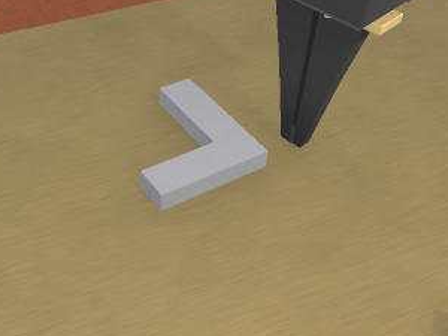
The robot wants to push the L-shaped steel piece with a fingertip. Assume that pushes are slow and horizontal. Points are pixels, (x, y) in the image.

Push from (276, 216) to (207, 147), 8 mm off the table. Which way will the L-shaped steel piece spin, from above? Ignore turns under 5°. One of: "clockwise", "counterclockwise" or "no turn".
no turn
